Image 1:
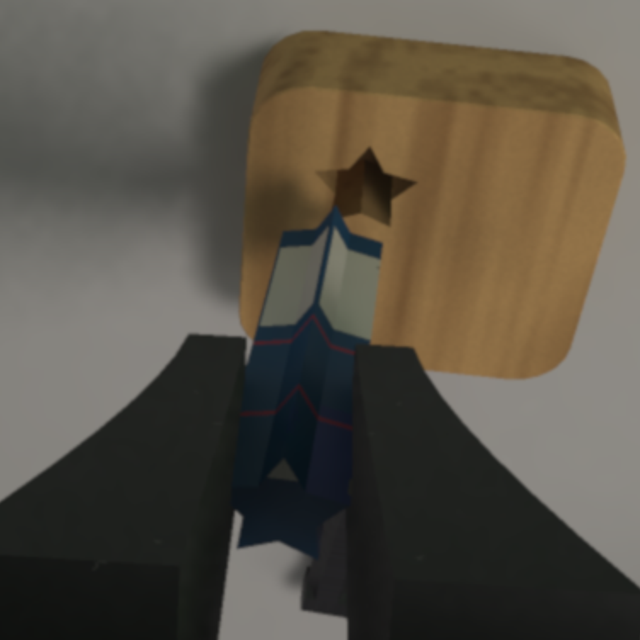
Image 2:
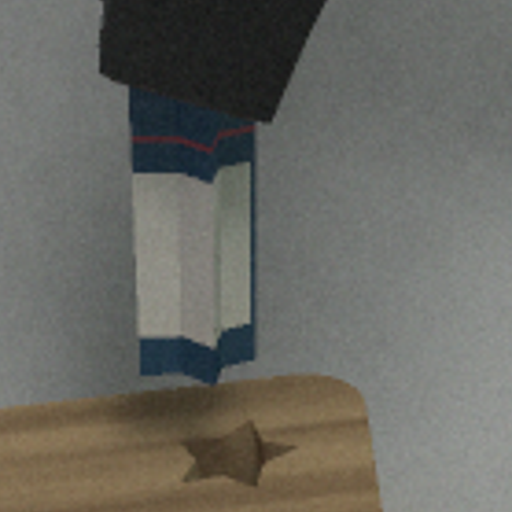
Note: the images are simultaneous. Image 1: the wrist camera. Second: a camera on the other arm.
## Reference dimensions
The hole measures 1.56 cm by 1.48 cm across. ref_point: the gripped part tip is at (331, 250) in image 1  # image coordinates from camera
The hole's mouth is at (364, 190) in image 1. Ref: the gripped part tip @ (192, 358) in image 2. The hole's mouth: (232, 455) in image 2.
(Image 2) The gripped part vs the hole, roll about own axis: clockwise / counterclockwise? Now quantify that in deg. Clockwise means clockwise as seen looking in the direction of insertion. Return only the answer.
Counterclockwise, 2°

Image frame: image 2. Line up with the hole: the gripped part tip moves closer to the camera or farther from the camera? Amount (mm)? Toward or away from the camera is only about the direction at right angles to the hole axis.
Closer, 4.1 mm

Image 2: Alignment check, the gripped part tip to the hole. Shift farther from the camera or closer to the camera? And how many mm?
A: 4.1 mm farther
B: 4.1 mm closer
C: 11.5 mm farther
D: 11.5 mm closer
B

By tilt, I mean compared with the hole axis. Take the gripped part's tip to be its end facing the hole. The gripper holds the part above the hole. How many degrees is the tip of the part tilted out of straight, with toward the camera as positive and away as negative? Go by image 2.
+3°
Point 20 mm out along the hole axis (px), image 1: (358, 277)
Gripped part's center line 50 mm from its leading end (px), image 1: (284, 489)
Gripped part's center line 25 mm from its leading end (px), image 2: (187, 150)
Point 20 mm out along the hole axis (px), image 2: (205, 305)
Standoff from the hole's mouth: 11.3 mm
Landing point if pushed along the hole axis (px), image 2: (207, 441)
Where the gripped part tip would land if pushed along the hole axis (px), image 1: (336, 202)
